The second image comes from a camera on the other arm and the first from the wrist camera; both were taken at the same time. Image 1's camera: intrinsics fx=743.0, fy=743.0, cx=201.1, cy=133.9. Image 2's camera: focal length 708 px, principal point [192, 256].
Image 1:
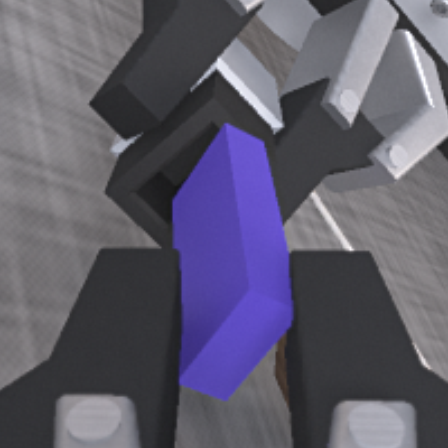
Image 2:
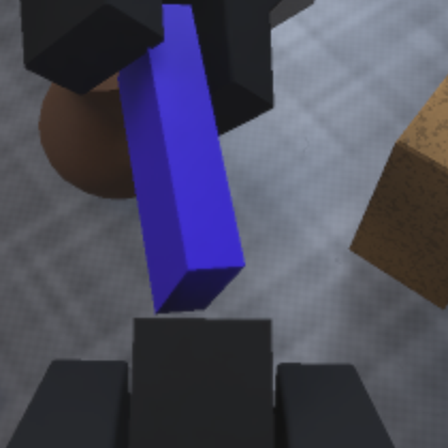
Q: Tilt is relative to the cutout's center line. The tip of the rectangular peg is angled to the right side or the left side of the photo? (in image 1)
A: It is angled to the left side.
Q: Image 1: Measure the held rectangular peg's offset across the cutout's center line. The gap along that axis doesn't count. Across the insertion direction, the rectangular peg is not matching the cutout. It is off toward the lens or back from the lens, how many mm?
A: Toward the lens, 3.8 mm.
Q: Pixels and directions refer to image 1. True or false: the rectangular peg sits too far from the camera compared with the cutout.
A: False
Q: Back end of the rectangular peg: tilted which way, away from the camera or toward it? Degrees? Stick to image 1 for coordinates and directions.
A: Away from the camera, 9°
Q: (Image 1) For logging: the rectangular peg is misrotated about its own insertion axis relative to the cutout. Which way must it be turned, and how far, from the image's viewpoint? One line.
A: clockwise 17 degrees
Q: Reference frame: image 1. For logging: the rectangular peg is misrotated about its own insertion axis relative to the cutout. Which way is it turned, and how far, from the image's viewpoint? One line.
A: counterclockwise 17 degrees
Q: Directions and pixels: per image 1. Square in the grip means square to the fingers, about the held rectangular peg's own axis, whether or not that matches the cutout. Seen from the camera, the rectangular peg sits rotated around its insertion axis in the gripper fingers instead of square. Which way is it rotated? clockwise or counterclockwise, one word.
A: clockwise
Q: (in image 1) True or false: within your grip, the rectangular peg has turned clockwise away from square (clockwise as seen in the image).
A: True
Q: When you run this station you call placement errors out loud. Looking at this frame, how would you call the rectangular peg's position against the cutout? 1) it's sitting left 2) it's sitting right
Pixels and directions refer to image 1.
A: 2
